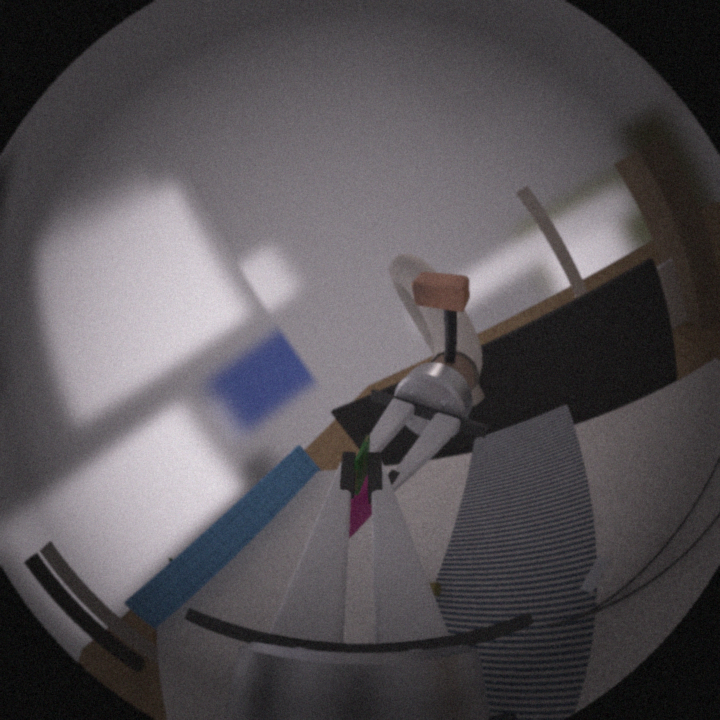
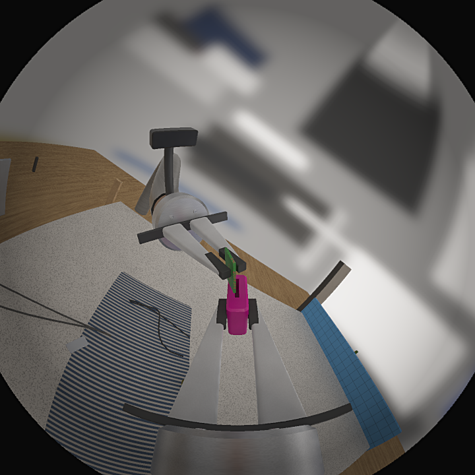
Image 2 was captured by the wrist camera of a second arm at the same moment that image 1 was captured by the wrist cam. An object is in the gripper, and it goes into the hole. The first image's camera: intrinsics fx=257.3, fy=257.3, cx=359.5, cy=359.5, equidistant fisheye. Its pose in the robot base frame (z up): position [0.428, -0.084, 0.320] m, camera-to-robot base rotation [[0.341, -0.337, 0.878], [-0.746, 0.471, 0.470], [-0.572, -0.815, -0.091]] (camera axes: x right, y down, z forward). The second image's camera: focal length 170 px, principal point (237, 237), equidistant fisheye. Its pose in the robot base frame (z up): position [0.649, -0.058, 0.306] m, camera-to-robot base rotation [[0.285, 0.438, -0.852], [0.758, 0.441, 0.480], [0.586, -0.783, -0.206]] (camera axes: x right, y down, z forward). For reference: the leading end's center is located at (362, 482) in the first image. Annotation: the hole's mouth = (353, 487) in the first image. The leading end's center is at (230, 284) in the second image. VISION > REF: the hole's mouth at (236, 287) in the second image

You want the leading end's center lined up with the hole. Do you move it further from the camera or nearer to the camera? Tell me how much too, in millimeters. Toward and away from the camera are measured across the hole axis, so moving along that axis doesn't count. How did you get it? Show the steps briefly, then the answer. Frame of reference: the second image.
The second image: leading end at (230, 284), hole at (236, 287)
The first image: leading end at (362, 482), hole at (353, 487)
Let g be the gap along the axis, d the offset away from the second image's camera, and s the offset to the right in the second image
s ≈ -5.7 mm
In the second image it looks 2.7 mm out along the axis: 0.72 g + 0.69 d + 0.02 s = 2.7
In the first image it looks 3.1 mm out along the axis: 0.65 g - 0.61 d + 0.45 s = 3.1
Solving: g = 6.3 mm, d = -2.5 mm
Answer: 2.5 mm further
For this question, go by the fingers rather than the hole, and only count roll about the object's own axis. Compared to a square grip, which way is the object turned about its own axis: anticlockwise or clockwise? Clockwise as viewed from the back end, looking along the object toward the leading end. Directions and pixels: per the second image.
Clockwise
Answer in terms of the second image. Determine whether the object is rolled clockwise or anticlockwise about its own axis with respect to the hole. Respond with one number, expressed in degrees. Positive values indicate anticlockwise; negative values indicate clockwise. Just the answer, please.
19
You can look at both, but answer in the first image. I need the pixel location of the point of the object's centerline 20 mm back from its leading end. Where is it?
(362, 461)
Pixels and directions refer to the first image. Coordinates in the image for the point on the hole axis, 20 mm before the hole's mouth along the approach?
(352, 467)
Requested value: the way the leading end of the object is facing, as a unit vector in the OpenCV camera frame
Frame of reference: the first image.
[0.00, 0.93, 0.36]
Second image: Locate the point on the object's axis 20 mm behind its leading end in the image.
(230, 266)
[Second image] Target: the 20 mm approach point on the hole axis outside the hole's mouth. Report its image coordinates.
(236, 270)
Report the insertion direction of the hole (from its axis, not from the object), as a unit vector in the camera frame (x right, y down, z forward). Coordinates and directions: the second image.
[0.00, 0.89, 0.46]
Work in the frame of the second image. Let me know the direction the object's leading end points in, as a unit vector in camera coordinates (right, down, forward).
[0.00, 0.89, 0.46]
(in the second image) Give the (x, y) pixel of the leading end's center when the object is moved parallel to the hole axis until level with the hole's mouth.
(230, 289)
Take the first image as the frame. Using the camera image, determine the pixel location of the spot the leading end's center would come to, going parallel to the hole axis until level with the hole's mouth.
(362, 488)
